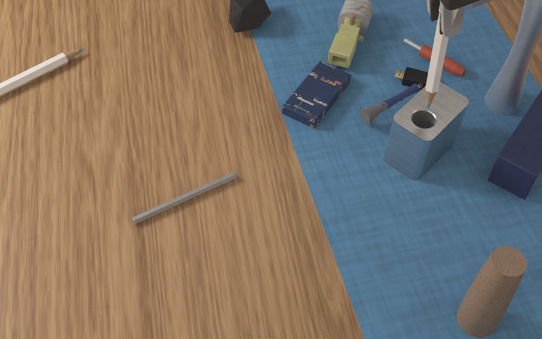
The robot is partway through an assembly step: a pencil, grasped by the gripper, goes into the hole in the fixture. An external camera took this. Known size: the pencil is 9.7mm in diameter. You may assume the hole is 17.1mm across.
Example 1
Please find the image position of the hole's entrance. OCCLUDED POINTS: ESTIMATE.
[423, 118]
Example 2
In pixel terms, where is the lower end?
[428, 107]
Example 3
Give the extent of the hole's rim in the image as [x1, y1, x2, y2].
[411, 110, 435, 127]
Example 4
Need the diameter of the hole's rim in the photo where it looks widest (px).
24
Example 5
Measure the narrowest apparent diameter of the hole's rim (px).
17
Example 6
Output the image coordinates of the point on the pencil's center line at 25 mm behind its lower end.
[433, 79]
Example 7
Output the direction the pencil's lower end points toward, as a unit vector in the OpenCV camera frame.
[0.00, 0.71, 0.71]
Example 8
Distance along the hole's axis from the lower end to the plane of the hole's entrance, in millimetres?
10.7 mm
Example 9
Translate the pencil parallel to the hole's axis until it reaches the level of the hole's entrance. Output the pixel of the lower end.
[425, 118]
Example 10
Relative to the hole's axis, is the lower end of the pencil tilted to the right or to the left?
Right
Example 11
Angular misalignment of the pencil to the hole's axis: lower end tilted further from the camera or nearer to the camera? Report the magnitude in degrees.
6° nearer
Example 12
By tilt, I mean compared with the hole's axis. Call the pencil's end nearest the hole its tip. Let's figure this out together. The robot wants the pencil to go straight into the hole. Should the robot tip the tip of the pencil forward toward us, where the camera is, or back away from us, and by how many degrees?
Back away from us, 6 degrees.
